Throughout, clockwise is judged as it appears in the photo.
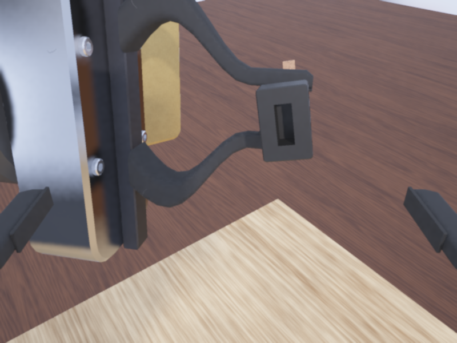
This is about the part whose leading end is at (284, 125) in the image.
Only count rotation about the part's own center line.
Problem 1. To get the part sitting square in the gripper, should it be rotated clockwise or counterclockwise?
Clockwise
